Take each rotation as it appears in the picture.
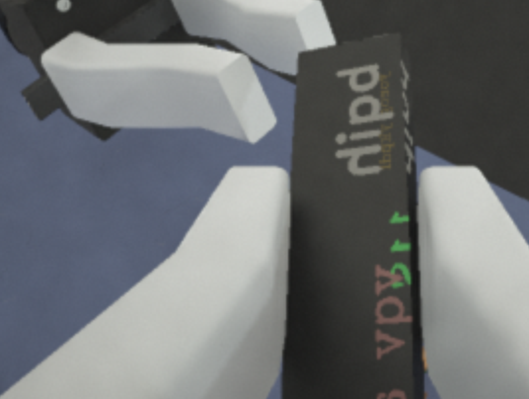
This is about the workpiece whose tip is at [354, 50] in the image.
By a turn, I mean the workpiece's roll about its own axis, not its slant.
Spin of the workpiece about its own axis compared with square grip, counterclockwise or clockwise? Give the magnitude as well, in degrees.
Counterclockwise, 18°
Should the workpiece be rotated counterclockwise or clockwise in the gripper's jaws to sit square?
Clockwise
